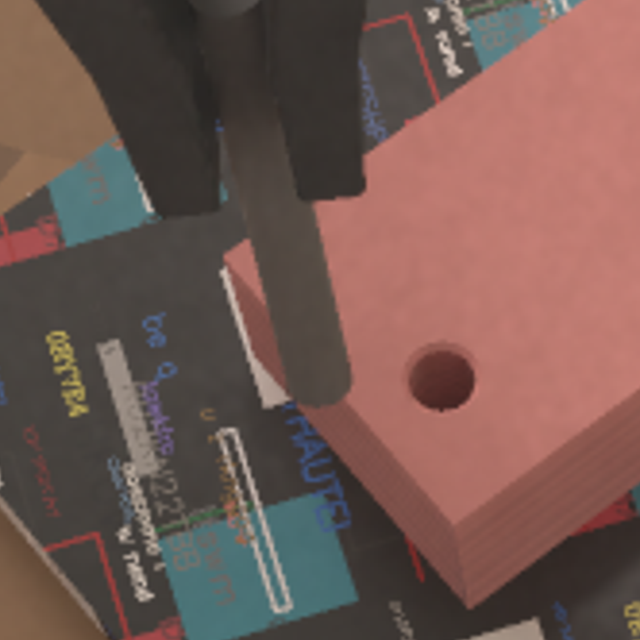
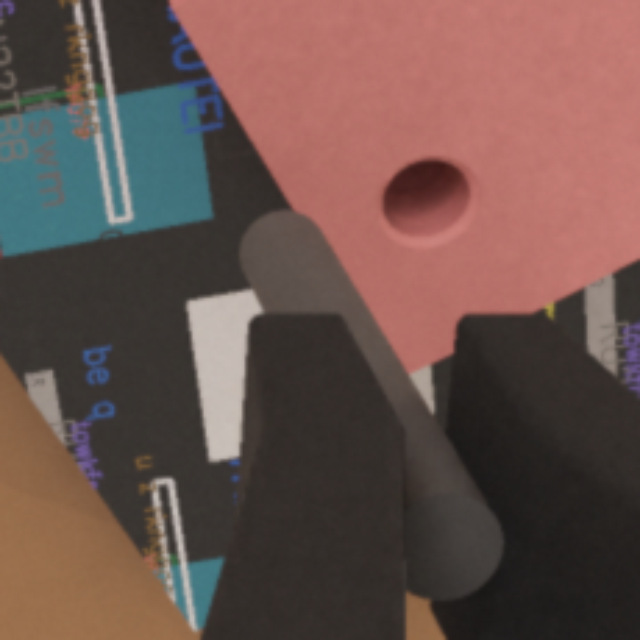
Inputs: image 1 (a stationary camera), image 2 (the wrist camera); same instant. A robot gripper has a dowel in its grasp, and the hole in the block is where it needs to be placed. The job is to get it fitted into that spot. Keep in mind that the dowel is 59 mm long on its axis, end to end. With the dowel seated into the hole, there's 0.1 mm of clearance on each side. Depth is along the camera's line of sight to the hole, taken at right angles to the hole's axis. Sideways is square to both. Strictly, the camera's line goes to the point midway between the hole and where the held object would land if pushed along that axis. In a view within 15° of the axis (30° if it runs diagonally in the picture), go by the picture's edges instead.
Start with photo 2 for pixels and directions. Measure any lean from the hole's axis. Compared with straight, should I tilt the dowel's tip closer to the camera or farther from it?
Closer to the camera.

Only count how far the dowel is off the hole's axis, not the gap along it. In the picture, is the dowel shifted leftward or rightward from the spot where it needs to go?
It's shifted leftward.

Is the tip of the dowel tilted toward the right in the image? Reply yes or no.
no

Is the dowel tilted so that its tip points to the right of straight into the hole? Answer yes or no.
no
